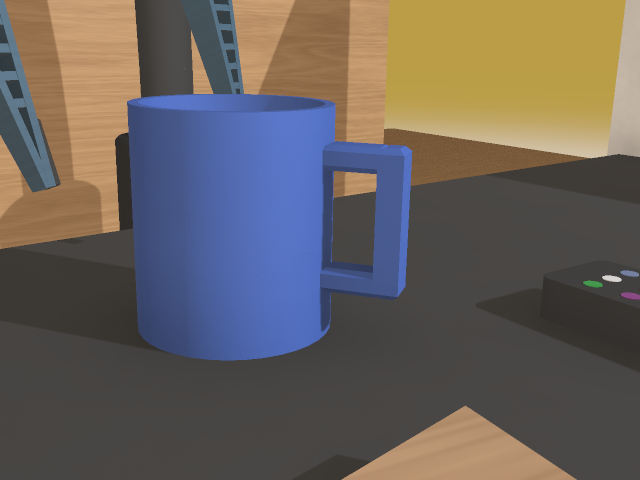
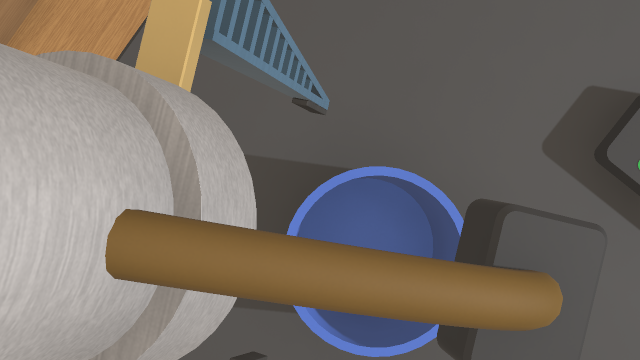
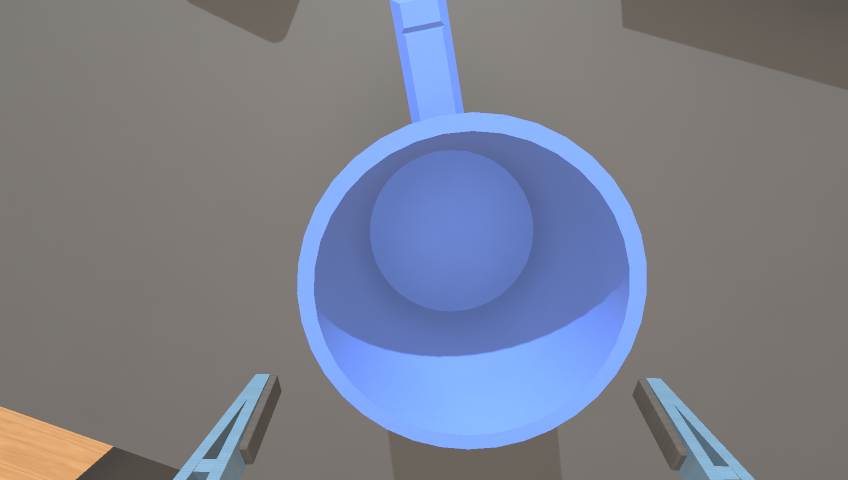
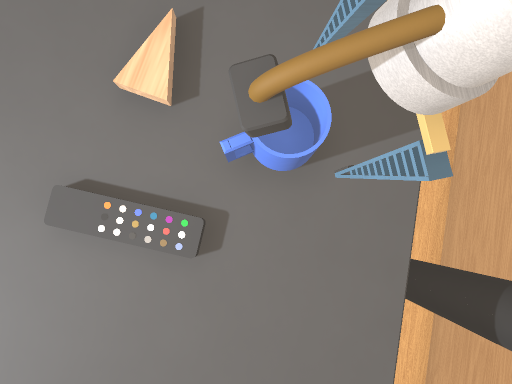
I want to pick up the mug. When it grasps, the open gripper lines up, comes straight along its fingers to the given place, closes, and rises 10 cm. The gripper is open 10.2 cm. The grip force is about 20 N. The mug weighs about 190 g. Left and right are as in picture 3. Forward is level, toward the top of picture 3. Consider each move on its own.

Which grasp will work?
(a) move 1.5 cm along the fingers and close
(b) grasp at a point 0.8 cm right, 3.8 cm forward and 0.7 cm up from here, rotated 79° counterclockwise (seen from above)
(b)
